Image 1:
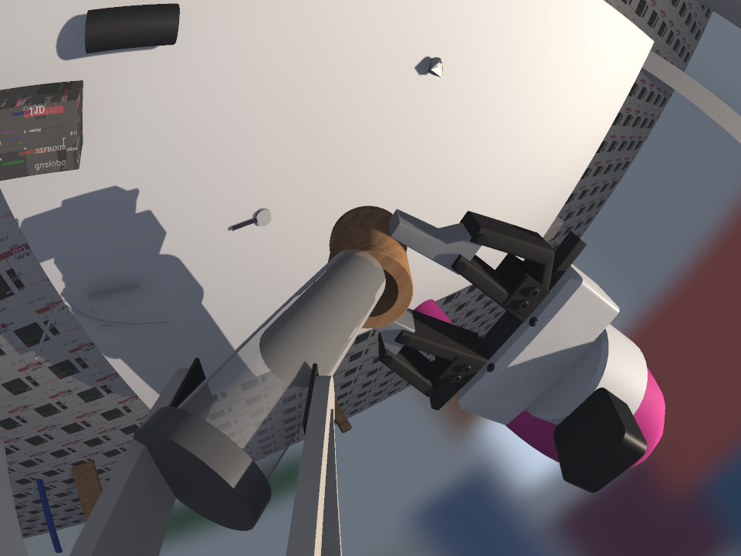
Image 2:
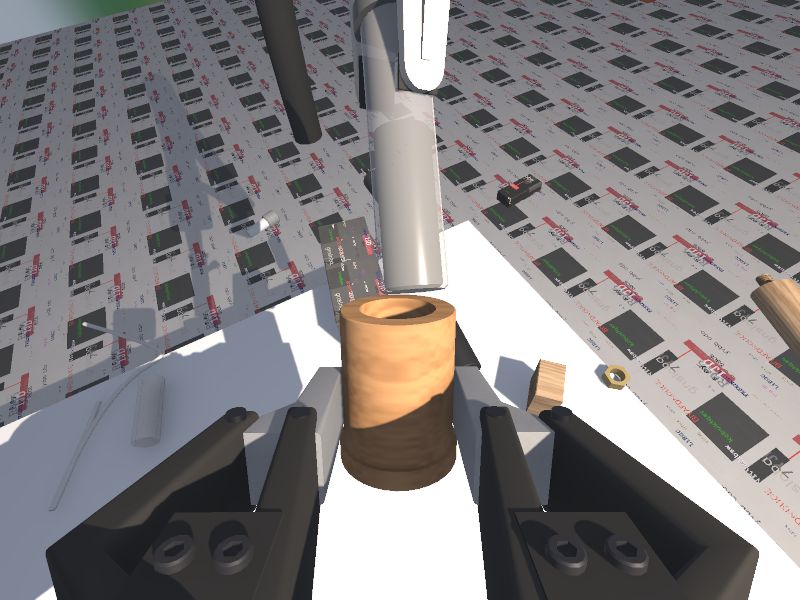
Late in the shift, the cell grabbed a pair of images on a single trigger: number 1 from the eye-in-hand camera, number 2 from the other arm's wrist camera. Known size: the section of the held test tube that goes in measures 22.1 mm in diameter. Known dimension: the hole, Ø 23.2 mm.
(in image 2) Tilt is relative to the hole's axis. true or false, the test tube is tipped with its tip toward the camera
true
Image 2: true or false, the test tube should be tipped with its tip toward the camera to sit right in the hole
false
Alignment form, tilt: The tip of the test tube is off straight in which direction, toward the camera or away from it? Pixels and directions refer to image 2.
The tip is off straight by 17° toward the camera.
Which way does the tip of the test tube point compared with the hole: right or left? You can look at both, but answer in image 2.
Right
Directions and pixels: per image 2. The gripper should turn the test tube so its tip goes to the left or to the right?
So the tip goes to the left.
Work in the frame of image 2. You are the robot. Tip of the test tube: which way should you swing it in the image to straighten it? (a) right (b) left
b
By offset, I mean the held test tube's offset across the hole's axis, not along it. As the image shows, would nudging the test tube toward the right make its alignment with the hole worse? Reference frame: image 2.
Yes
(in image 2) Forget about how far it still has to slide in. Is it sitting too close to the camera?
No
